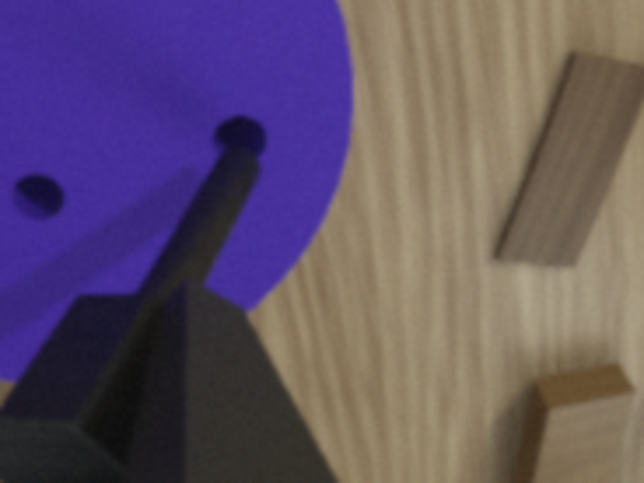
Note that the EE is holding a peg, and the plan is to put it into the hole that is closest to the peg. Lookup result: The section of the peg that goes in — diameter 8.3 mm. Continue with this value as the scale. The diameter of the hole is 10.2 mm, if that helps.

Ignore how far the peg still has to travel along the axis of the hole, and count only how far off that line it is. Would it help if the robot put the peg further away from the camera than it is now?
No
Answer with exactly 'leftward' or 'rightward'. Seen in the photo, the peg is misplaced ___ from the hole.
leftward
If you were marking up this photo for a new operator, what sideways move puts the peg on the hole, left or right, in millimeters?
Right, 1 mm
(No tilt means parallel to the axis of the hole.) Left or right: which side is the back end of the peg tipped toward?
Left
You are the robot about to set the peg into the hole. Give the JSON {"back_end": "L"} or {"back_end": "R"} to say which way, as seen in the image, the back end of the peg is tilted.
{"back_end": "L"}
